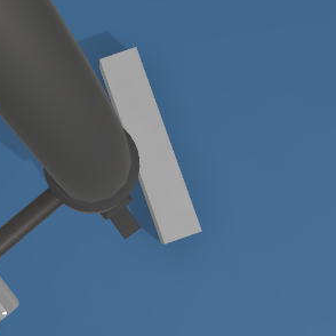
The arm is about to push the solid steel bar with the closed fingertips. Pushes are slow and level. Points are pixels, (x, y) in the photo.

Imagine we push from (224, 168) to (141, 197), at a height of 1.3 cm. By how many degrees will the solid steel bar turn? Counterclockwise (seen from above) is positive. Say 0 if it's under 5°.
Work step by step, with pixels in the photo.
In the photo, it goes mostly left.
The center of mass is at (148, 146).
The push's line passes below the center of mass.
Pushing left, below the center of mass, turns it clockwise.
Answer: -28
